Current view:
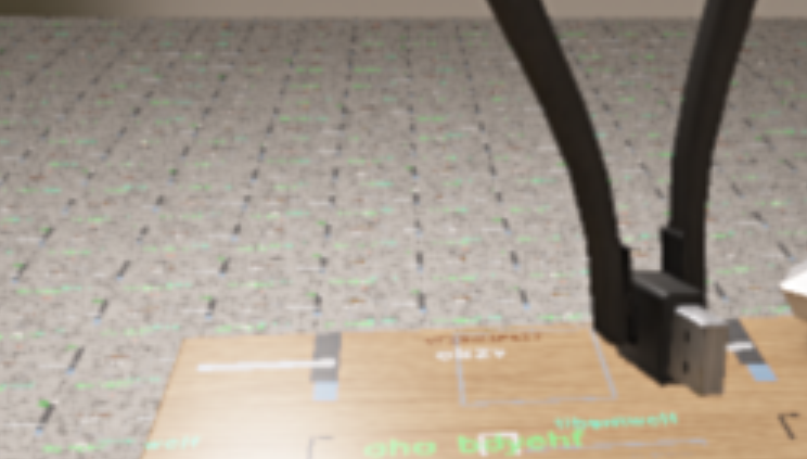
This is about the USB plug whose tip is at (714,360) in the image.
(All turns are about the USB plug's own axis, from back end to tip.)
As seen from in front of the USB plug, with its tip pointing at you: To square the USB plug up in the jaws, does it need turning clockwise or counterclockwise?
Counterclockwise

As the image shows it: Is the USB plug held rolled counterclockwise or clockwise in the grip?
Clockwise

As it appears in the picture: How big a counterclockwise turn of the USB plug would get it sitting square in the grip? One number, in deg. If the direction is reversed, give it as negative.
8
